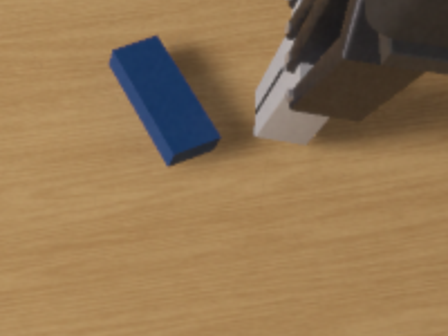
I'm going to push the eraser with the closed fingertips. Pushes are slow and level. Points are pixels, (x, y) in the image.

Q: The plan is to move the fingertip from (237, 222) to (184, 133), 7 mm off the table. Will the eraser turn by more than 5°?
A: No.
